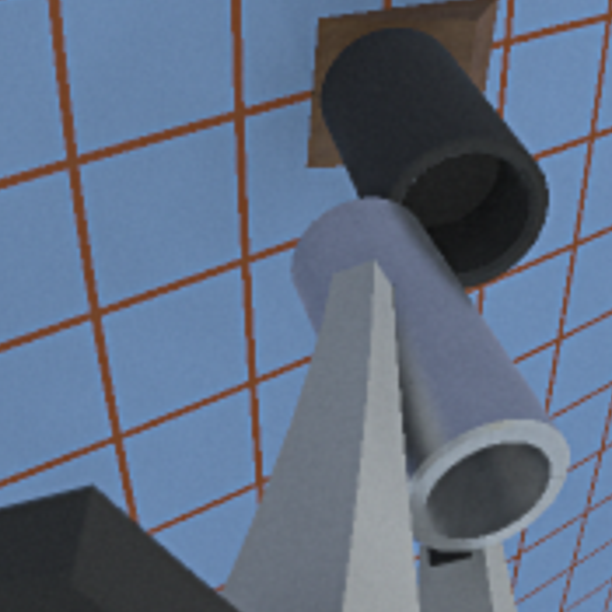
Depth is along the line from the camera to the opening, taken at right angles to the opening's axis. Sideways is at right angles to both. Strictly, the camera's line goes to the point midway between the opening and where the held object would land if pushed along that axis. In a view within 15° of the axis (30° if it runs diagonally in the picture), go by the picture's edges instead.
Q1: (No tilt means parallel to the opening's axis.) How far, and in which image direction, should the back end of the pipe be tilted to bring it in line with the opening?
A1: 4° to the left

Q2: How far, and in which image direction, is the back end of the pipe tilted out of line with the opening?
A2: 4° to the right

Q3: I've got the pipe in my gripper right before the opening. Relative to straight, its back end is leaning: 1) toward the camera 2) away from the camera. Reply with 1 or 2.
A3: 2

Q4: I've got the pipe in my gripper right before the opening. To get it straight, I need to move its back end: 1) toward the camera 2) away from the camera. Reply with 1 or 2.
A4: 1

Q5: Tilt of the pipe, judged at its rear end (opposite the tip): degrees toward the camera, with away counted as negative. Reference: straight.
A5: -2°

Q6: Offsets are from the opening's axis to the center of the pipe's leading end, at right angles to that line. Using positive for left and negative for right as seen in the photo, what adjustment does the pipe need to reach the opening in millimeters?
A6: -16 mm

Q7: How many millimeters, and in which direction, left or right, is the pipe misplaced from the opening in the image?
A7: 16 mm, left

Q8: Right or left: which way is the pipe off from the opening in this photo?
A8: It's off to the left.

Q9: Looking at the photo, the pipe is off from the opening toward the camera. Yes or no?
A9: Yes

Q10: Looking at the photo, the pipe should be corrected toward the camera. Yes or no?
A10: No

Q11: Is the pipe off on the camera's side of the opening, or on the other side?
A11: the camera's side
